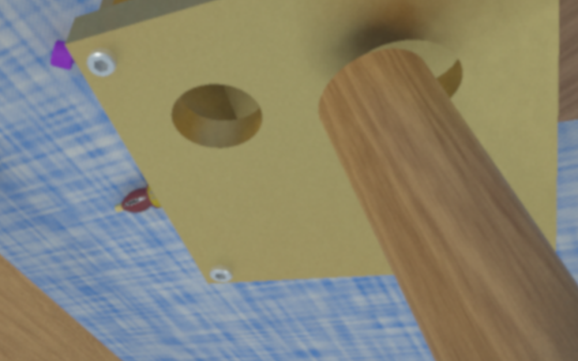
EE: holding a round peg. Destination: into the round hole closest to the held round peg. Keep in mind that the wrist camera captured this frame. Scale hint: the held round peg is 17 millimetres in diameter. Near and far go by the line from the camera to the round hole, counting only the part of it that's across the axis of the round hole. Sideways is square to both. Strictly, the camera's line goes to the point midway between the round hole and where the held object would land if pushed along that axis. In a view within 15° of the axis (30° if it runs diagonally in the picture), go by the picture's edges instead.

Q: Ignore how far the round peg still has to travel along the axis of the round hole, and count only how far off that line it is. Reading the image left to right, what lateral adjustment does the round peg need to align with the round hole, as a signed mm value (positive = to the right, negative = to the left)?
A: +4.2 mm
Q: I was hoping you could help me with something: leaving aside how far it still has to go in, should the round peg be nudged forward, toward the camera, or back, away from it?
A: back
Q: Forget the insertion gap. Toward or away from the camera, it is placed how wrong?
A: Too much toward the camera
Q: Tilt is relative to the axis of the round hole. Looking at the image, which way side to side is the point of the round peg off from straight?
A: Left
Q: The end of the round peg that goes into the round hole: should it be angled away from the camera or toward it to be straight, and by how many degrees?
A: Toward the camera, 6°
